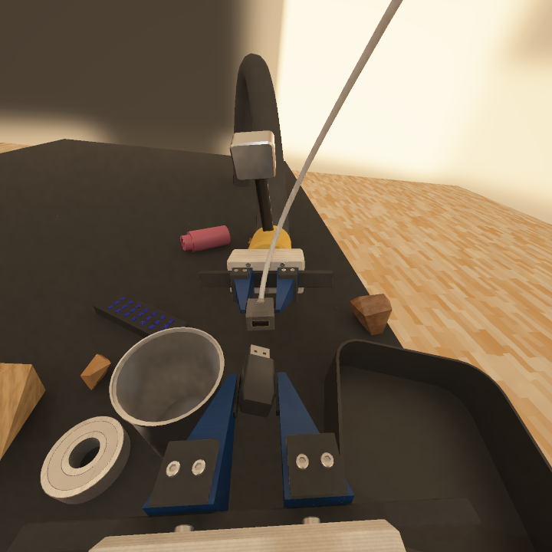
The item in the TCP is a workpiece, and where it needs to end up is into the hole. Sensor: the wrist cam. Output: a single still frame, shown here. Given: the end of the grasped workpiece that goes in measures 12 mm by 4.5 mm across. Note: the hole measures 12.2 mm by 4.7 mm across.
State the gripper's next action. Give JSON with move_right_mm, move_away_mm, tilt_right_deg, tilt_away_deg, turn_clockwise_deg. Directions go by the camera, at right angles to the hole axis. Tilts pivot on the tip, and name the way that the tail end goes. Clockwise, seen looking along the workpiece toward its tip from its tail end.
{"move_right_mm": 0.3, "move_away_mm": 2.4, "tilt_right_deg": 1, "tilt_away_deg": 8, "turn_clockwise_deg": -19}
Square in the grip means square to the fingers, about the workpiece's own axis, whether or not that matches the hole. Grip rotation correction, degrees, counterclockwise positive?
+19°
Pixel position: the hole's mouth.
[260, 323]
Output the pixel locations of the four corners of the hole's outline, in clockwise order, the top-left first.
[251, 321], [268, 320], [268, 325], [252, 326]
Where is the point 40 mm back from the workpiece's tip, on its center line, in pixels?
[256, 405]
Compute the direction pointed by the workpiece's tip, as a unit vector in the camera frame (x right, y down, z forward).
[-0.03, -0.32, 0.95]
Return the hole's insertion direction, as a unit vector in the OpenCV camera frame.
[-0.04, -0.45, 0.89]
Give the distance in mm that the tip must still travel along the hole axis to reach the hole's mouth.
28.0 mm
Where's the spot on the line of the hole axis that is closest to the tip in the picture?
[259, 352]
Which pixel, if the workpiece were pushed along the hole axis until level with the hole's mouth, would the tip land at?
[260, 320]
